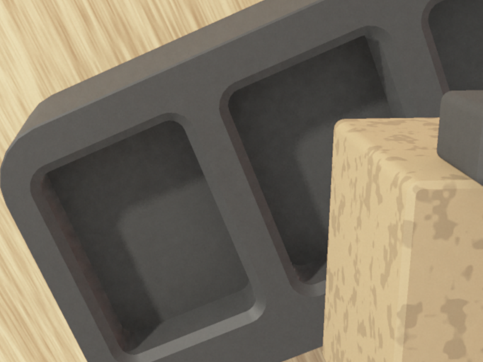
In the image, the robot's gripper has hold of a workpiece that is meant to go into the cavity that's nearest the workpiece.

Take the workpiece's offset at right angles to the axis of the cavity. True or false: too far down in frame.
True
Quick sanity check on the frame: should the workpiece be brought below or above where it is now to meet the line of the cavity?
Above
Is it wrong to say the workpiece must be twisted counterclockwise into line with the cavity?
No
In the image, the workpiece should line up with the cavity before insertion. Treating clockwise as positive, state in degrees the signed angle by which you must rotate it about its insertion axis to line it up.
-23°
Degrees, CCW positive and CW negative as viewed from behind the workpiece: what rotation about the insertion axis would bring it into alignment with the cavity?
23°
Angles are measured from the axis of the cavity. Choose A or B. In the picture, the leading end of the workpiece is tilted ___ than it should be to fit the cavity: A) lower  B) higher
A
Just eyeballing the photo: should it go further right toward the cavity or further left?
It should go further left.
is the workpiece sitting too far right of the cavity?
yes
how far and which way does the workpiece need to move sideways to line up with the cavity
5.2 mm left
